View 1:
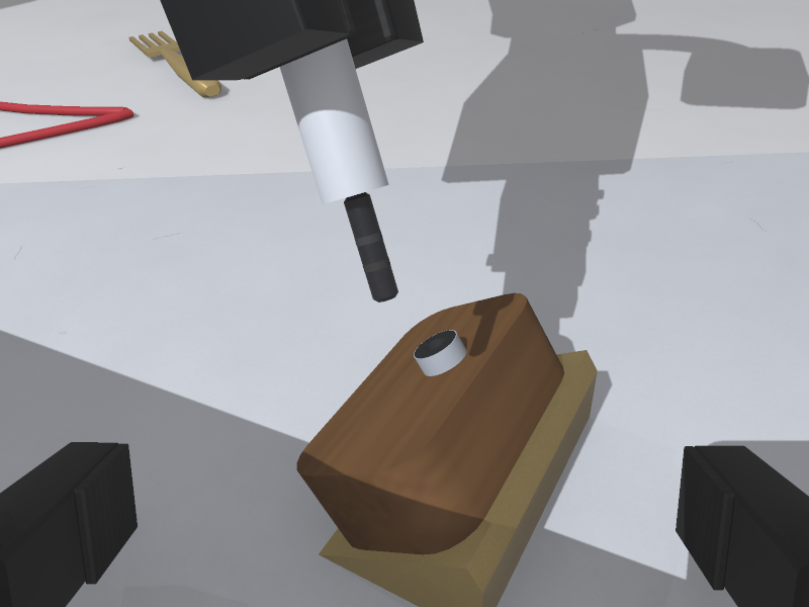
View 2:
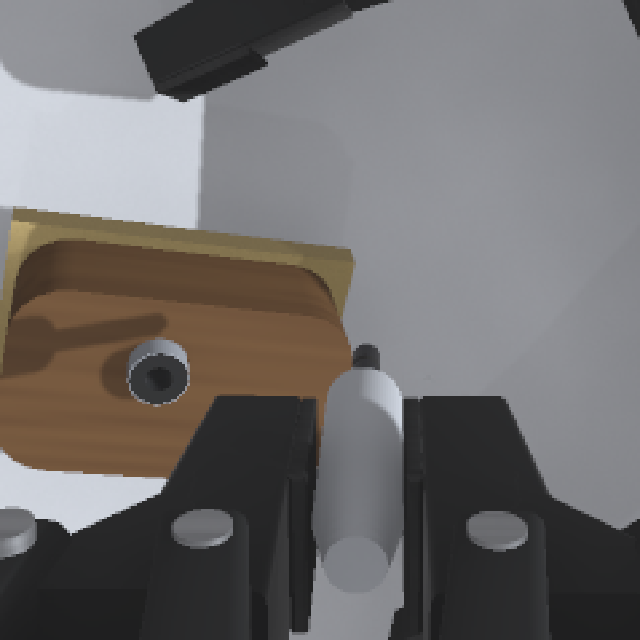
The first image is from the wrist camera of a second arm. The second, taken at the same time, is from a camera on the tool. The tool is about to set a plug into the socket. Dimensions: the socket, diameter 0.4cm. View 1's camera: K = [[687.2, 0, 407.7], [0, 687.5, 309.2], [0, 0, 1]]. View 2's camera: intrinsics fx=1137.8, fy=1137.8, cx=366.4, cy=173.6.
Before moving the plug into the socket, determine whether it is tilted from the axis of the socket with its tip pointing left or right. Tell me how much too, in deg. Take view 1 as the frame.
14° left
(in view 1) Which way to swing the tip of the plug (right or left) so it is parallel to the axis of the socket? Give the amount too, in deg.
14° right
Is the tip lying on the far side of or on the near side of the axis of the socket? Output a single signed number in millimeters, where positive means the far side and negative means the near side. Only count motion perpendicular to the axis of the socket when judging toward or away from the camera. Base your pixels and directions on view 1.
-29.5
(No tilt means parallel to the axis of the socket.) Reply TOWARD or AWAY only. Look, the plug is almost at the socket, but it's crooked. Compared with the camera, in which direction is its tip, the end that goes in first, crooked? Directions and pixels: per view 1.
TOWARD
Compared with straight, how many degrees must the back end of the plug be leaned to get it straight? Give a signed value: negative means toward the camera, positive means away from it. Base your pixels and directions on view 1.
-6°
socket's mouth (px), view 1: [435, 344]
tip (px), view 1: [386, 299]
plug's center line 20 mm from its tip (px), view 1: [341, 147]
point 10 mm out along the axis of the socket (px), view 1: [408, 298]
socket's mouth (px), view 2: [158, 379]
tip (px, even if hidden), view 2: [366, 354]
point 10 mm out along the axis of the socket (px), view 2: [161, 418]
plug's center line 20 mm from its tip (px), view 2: [362, 425]
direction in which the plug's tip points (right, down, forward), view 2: [0.02, -0.24, 0.97]
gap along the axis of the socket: 20.3 mm
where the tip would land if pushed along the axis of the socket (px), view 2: [338, 281]
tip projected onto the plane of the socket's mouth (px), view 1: [459, 419]
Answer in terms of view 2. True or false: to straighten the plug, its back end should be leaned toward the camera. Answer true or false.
false
